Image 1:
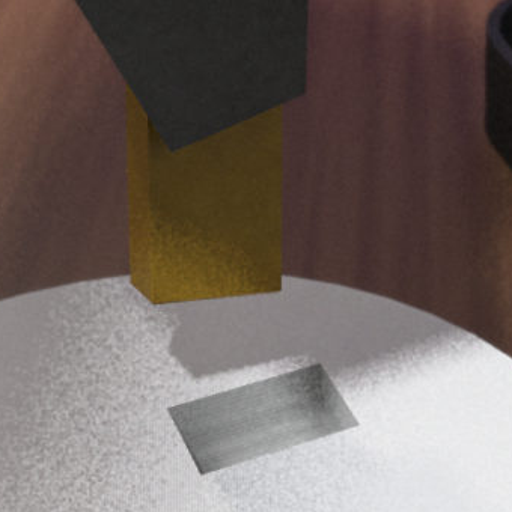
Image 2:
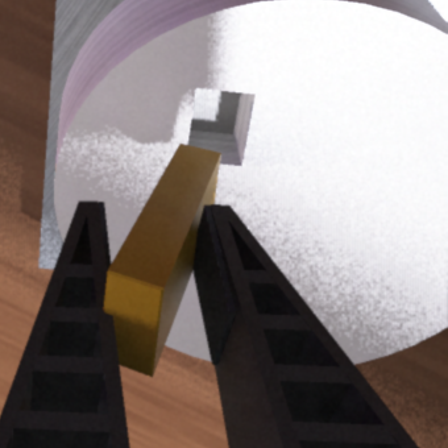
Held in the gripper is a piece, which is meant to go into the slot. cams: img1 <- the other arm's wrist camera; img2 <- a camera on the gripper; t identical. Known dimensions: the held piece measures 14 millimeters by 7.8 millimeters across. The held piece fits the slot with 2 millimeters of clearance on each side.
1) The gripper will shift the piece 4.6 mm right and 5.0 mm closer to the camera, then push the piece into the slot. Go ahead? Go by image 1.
No. Tilt the piece's back end 6° left and 21° closer to the camera, pivoting on its tip. Then make that move, and push it straight in.
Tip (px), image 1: [206, 289]
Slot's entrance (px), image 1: [263, 416]
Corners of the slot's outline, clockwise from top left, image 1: [166, 408], [320, 363], [360, 425], [200, 475]
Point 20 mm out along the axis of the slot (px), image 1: [248, 271]
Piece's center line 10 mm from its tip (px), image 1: [205, 198]
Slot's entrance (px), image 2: [219, 128]
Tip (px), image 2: [196, 180]
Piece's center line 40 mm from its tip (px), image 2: [146, 288]
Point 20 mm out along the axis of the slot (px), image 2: [235, 189]
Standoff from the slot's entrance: 14.5 mm
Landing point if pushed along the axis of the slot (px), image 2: [188, 137]
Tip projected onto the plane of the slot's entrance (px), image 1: [218, 392]

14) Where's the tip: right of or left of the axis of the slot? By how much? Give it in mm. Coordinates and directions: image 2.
Left, 6.6 mm

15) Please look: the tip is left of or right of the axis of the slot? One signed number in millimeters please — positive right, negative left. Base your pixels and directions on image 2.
-6.6

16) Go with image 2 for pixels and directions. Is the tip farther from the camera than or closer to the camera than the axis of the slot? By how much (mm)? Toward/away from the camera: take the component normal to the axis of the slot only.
Farther, 1.1 mm
